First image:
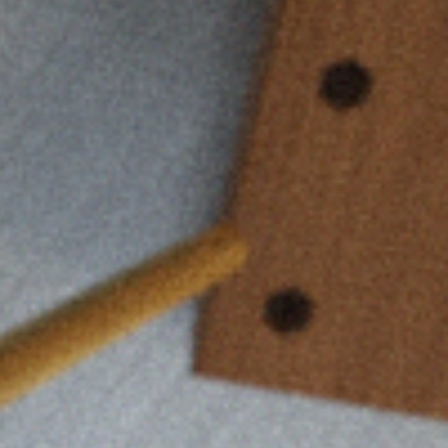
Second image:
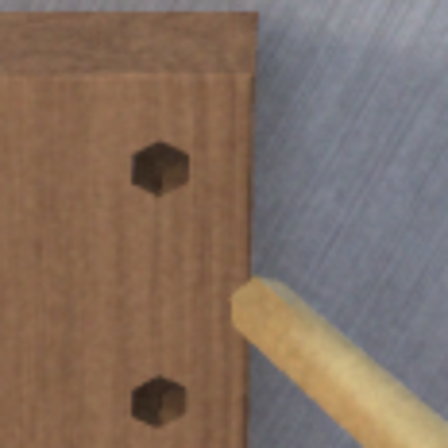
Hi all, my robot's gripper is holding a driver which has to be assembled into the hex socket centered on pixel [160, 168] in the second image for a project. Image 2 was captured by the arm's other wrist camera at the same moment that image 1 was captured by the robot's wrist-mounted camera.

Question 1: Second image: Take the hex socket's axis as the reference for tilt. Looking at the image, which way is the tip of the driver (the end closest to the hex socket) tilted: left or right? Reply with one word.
left

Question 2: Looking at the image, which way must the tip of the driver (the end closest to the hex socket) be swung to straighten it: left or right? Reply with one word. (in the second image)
right

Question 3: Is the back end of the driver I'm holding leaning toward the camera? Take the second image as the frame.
Yes.

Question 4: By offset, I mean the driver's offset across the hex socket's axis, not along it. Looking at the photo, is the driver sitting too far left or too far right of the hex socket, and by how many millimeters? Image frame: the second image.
Too far right, 12 mm

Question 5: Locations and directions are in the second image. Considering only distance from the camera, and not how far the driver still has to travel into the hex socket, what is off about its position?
It is too far from the camera

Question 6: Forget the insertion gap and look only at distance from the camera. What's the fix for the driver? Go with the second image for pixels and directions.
Move it toward the camera.
